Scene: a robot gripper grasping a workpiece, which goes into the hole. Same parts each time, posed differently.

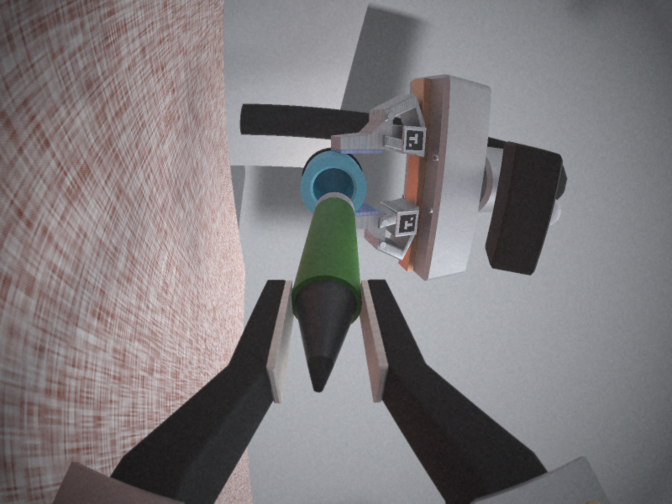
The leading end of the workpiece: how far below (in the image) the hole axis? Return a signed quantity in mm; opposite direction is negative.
3
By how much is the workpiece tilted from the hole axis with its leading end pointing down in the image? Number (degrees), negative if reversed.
-2

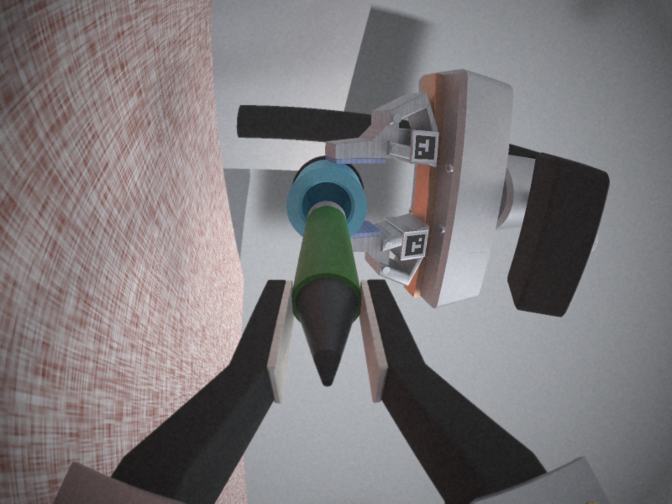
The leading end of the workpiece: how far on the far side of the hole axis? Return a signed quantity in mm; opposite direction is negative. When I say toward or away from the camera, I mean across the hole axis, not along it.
5
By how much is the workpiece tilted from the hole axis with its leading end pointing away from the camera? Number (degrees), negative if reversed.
1

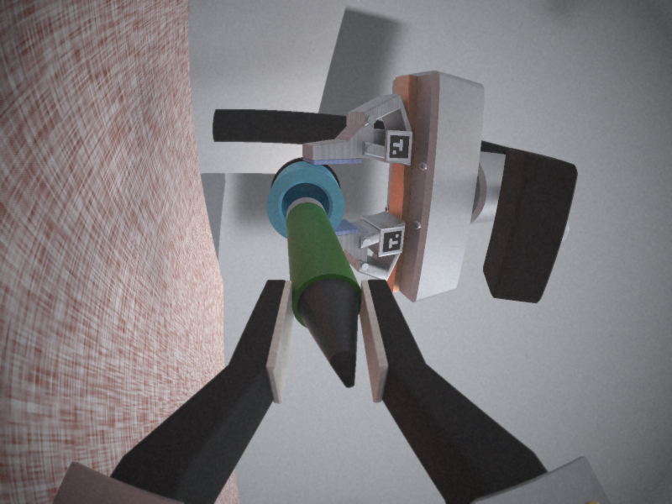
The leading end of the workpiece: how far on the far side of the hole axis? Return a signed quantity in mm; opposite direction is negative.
2
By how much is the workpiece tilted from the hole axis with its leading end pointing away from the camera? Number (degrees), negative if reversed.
-1

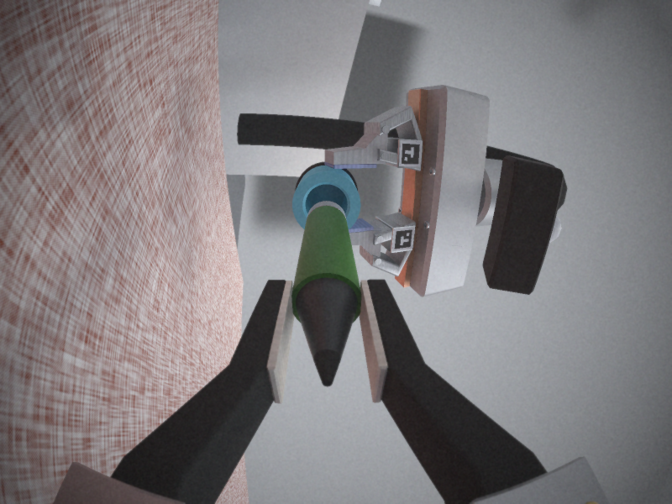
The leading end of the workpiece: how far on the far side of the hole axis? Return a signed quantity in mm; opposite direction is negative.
0
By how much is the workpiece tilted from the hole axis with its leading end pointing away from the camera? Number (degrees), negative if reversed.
0
